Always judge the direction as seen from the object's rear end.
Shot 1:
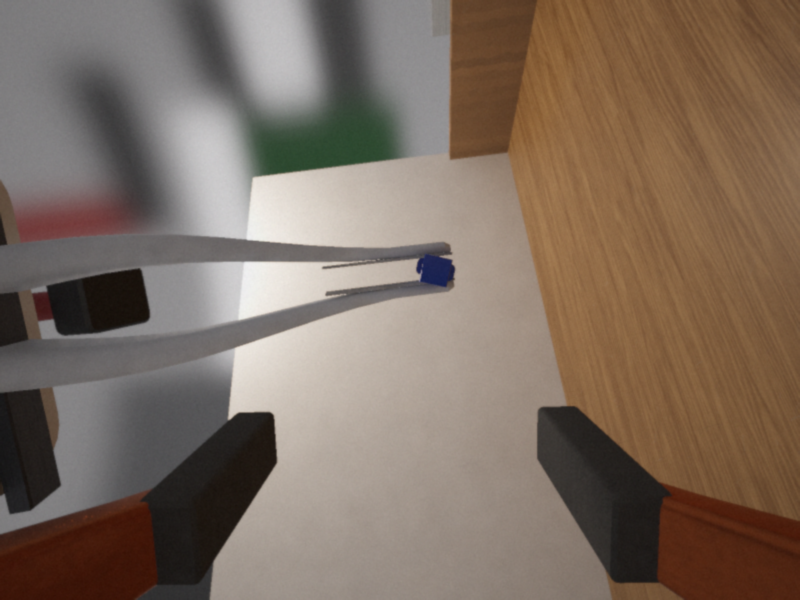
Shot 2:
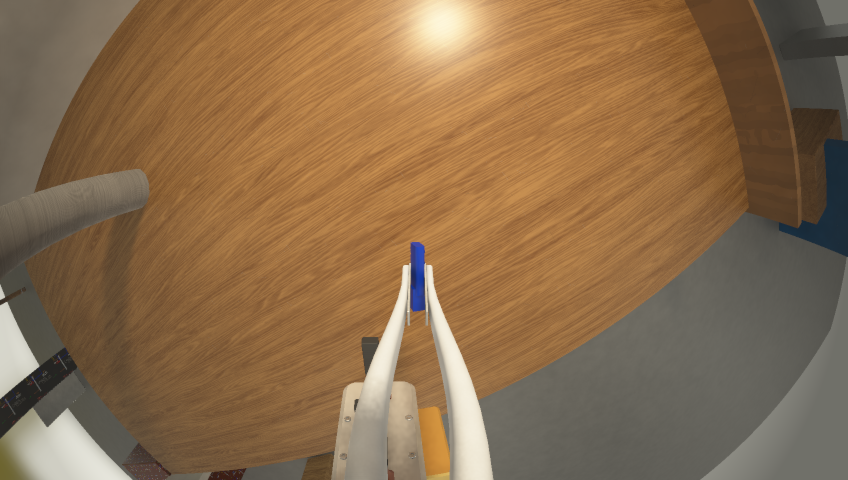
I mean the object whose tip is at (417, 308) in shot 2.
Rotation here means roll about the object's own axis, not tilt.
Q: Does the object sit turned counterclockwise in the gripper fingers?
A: Yes
